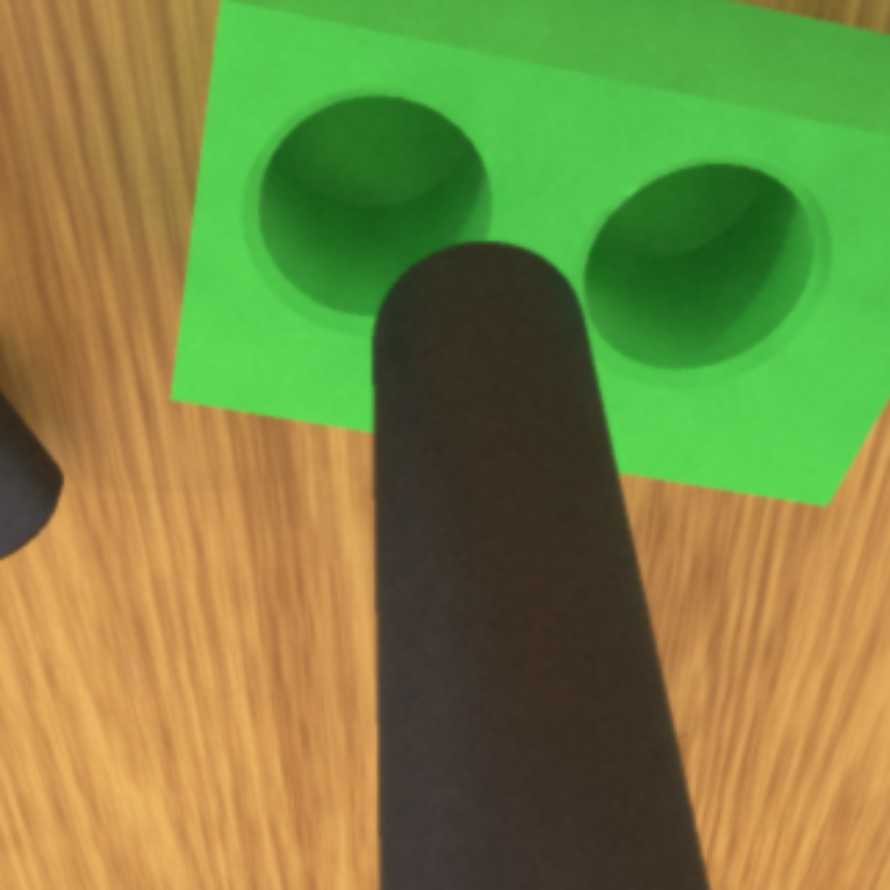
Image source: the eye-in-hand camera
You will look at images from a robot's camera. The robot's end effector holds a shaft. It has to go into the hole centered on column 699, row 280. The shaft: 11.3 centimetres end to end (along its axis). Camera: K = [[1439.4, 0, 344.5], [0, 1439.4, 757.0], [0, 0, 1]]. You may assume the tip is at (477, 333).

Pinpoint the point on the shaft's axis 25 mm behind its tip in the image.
(491, 458)

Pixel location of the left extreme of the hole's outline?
(586, 310)

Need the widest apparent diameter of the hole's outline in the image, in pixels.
241

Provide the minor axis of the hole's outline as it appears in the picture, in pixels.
194

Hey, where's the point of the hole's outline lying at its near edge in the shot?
(685, 176)

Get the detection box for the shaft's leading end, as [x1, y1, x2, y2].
[389, 250, 565, 409]

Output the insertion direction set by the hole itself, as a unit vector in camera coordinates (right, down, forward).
[0.00, -0.76, 0.65]

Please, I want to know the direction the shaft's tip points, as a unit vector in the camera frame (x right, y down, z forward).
[0.01, -0.71, 0.70]

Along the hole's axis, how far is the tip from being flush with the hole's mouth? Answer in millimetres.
21.9 mm

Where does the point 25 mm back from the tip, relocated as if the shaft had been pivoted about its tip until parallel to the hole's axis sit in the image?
(491, 471)

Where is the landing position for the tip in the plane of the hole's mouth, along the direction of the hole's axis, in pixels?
(466, 233)

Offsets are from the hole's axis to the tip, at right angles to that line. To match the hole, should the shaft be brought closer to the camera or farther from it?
Farther

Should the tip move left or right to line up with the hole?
Right

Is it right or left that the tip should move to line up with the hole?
Right

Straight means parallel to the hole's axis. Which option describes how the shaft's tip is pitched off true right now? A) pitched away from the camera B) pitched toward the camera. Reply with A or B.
A

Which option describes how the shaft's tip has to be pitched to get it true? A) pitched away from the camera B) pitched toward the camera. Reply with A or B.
B

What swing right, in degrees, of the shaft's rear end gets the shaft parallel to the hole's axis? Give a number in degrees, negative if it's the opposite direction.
-1
